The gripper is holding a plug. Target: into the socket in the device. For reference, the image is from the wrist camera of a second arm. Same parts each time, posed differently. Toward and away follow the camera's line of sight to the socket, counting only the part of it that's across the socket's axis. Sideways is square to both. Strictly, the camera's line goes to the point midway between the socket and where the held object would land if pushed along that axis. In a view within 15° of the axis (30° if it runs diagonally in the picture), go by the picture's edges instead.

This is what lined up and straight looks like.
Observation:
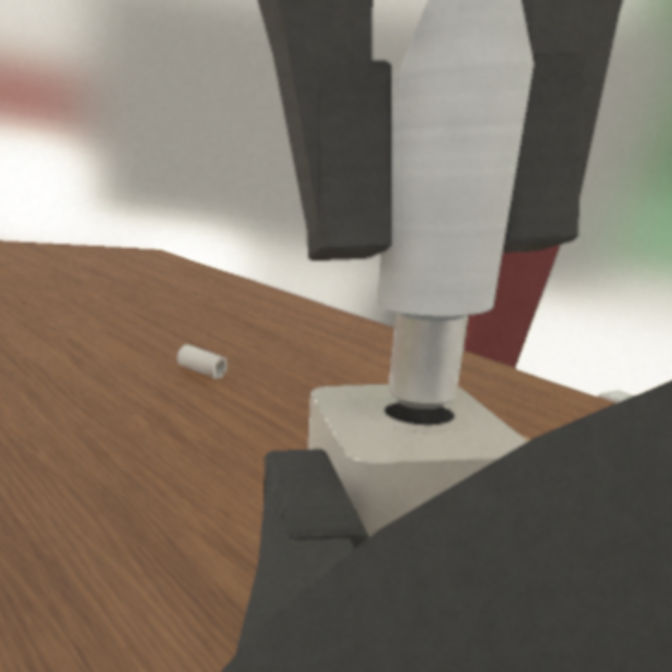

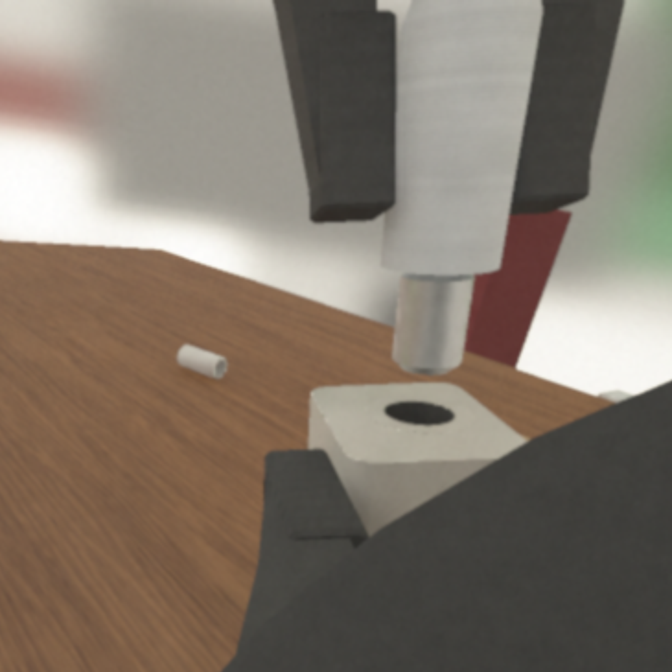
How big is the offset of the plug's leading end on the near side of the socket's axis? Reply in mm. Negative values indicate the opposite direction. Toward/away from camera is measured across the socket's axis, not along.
0

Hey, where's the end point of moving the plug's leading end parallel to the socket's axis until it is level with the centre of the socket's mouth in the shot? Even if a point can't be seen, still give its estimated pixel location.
[419, 413]

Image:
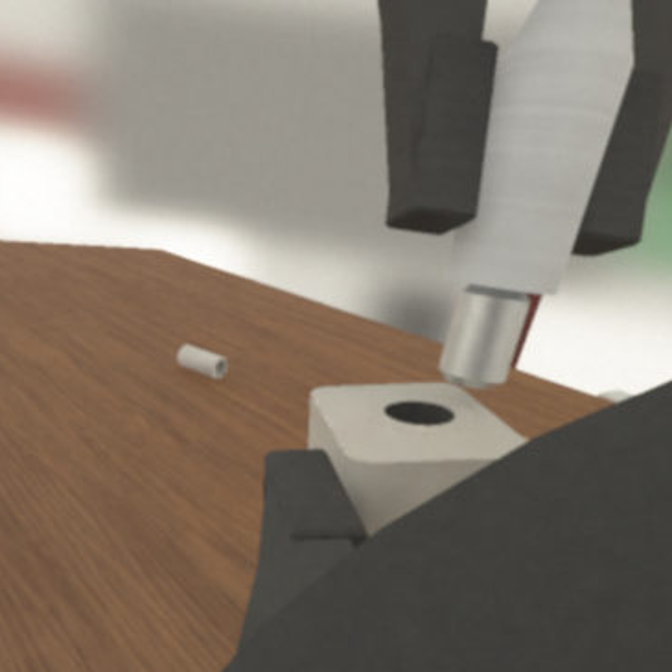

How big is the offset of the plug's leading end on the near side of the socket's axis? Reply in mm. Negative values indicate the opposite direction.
-5

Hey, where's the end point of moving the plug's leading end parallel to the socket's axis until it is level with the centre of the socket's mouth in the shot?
[465, 404]

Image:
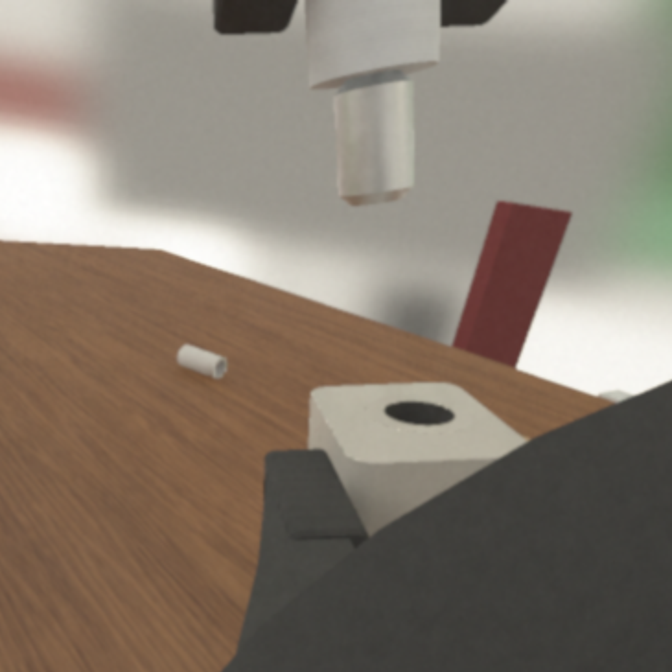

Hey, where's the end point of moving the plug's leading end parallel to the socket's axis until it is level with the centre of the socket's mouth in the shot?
[358, 413]
